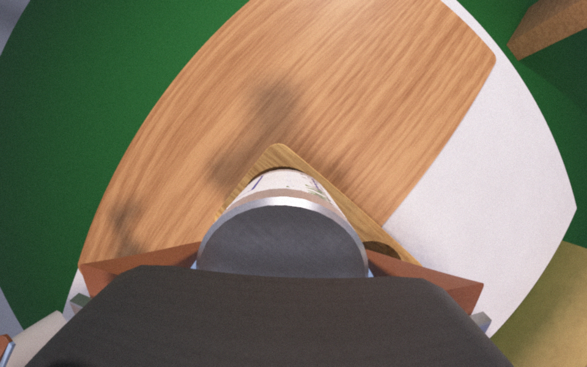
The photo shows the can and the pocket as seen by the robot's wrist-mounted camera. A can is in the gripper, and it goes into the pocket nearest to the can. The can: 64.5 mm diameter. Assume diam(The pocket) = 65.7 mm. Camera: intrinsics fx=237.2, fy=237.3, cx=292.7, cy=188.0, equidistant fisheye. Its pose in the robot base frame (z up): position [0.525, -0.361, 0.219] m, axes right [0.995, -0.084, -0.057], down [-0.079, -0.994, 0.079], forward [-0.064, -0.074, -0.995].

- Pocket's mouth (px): [282, 210]
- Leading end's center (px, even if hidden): [284, 217]
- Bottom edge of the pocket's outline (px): [282, 251]
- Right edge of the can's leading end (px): [330, 216]
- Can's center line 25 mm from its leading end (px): [284, 231]
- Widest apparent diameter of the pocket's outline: 86 px
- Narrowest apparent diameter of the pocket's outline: 84 px
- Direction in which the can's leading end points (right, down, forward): [-0.02, -0.20, 0.98]
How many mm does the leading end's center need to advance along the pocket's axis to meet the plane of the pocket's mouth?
Can't tell exactly when looking along the axis: about 15 to 34 mm. A look from the side would settle it.
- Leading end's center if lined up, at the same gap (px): [278, 215]
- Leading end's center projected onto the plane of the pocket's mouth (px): [287, 211]
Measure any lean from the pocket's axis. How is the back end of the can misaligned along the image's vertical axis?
Tilted down
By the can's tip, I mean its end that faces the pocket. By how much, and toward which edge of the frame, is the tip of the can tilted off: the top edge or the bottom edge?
6.8° toward the top edge
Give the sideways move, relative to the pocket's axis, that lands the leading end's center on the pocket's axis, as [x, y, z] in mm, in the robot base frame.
[-4.0, 1.6, 0.0]
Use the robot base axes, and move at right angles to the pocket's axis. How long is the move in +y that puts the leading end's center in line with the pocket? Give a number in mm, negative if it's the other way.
1.6
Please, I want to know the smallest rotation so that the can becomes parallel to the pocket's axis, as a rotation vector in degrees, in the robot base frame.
[-7, -4, 0]
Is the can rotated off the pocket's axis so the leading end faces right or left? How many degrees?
4.2° left
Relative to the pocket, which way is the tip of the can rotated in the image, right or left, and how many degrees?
Left, 4.2 degrees
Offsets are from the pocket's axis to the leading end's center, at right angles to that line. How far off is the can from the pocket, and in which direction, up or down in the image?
1.2 mm down
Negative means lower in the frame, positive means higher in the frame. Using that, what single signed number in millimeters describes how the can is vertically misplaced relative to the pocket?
-1.2 mm
